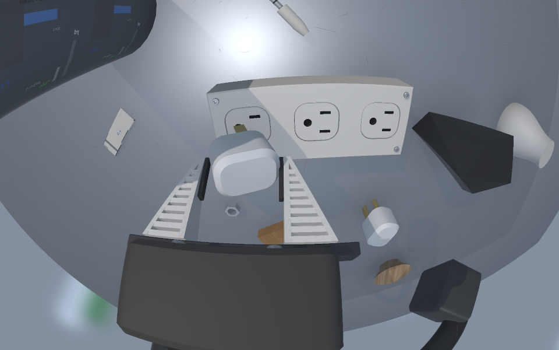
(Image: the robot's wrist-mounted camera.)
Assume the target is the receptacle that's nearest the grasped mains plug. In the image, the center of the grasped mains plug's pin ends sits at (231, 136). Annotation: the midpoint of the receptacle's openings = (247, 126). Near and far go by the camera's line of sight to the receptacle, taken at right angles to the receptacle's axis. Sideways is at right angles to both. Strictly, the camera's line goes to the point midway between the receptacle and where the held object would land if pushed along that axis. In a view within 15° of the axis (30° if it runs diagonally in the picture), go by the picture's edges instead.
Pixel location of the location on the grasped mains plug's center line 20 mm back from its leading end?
(238, 152)
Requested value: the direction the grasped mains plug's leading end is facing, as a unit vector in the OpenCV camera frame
[-0.37, -0.57, 0.73]
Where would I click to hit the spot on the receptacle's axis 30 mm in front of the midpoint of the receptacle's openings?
(240, 150)
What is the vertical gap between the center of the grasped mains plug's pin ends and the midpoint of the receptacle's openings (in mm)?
5.5
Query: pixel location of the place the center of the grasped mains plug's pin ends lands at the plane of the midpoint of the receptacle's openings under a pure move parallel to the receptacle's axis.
(233, 132)
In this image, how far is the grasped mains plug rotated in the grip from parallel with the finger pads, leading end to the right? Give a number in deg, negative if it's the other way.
-22
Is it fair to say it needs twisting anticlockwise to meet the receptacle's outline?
Yes
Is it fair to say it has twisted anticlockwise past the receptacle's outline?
No
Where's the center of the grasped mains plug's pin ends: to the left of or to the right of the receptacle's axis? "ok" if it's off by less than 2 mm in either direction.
Left
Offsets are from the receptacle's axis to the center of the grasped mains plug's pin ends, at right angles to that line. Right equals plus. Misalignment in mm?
-7.5 mm
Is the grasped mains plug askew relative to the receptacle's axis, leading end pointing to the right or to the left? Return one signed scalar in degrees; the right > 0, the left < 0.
-20
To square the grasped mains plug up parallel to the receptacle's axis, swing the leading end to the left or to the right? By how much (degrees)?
20° right
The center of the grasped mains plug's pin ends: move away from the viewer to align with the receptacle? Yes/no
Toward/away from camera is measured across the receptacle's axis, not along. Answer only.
No
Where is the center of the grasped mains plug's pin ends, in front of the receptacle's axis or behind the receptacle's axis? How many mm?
7.6 mm behind
